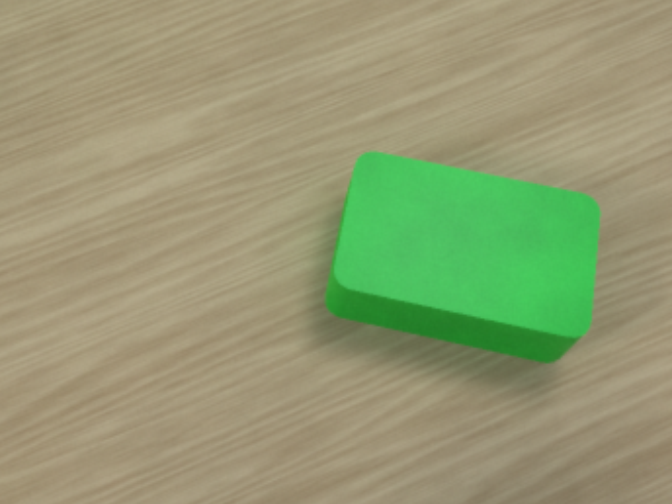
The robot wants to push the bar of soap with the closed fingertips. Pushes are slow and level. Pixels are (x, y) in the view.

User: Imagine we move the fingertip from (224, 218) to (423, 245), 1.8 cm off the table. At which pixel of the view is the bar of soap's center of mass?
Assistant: (459, 256)

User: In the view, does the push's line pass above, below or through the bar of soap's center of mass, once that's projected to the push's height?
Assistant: Through it

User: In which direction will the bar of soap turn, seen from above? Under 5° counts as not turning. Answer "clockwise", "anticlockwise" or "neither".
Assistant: neither
